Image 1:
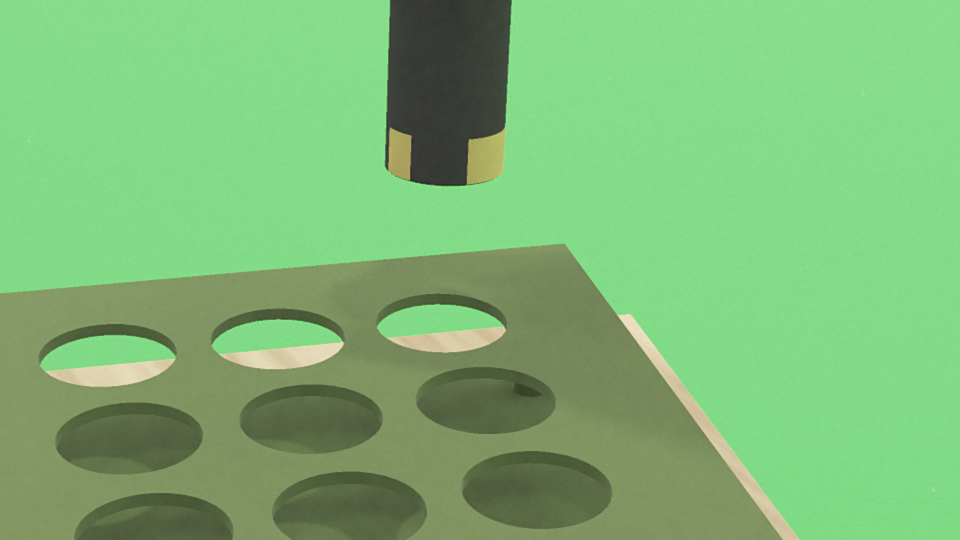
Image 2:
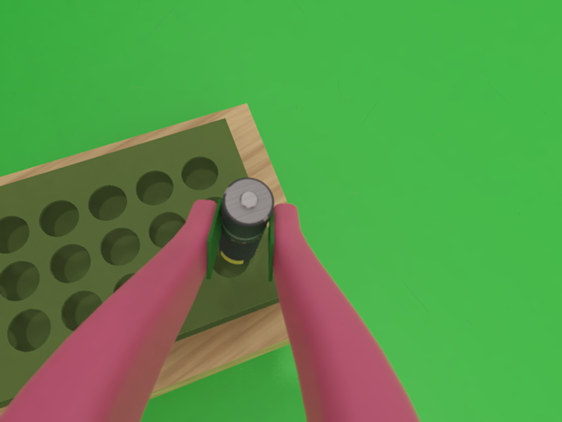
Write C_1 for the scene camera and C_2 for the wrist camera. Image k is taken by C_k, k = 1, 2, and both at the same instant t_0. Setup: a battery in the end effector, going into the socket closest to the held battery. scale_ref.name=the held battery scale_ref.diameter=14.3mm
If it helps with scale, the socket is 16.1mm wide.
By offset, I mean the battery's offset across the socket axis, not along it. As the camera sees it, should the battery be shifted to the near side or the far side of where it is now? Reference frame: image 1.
the near side

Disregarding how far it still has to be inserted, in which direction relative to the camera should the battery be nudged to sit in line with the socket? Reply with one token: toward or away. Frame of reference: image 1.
toward

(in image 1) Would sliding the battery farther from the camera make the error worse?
Yes

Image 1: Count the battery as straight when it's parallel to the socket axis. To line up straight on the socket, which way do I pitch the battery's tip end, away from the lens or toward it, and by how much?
Away from the lens, 5°

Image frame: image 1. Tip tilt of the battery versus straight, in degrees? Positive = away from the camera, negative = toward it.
-5°
